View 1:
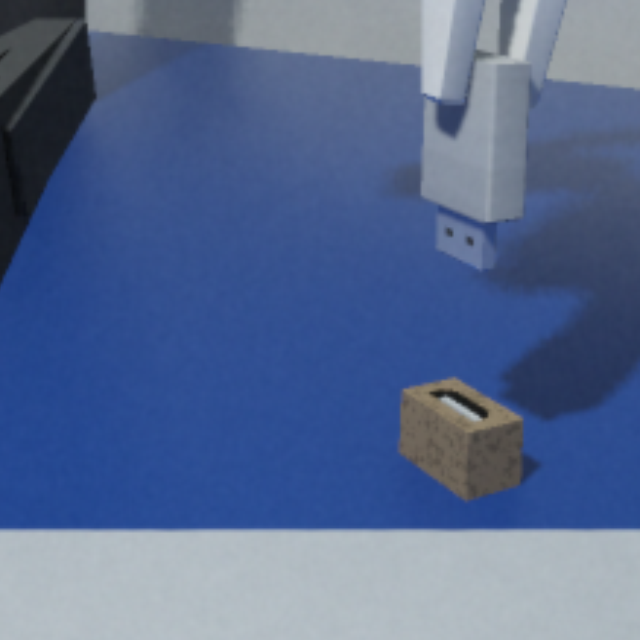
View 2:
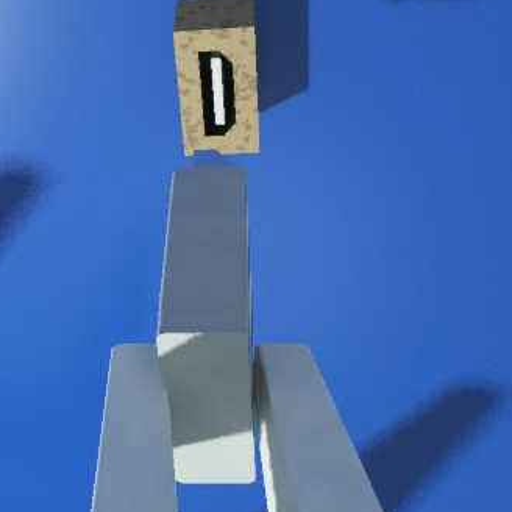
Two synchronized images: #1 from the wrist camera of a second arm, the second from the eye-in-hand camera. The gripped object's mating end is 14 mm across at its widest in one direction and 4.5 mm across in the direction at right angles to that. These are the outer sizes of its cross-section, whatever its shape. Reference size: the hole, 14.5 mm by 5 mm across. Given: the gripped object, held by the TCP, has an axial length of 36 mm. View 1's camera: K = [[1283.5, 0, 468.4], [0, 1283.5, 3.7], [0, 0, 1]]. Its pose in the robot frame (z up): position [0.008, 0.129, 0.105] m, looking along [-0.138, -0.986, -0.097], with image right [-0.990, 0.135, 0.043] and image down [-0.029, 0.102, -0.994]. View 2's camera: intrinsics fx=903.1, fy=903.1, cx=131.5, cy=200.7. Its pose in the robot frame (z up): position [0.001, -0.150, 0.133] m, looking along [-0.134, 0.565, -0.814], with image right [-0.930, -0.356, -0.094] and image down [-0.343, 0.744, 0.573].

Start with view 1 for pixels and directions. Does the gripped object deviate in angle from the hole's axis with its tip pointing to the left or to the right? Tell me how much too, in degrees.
0°
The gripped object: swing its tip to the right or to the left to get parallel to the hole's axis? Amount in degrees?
0°
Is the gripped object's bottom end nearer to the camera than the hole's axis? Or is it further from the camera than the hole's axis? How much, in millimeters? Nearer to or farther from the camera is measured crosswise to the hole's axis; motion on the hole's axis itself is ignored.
0.0 mm
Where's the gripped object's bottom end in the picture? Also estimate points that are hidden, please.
(468, 258)
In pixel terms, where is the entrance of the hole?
(461, 403)
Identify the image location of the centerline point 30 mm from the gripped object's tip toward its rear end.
(476, 90)
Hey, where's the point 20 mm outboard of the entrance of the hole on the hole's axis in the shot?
(466, 294)
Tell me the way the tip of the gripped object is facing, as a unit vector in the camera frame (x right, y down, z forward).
[-0.04, 0.99, 0.10]
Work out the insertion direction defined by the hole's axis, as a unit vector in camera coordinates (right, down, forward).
[-0.04, 0.99, 0.10]
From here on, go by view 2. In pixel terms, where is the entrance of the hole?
(217, 94)
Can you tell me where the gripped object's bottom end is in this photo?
(215, 195)
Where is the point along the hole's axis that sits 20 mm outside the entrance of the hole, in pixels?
(215, 166)
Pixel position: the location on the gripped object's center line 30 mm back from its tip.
(210, 365)
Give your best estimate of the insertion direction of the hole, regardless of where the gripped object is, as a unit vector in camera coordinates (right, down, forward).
[0.09, -0.57, 0.81]
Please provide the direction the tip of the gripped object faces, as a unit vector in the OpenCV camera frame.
[0.09, -0.57, 0.81]
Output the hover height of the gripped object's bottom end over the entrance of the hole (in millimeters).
26.6 mm
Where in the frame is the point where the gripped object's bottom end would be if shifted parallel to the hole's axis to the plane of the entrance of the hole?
(218, 95)
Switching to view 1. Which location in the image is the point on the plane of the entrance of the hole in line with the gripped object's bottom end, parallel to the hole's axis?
(462, 403)
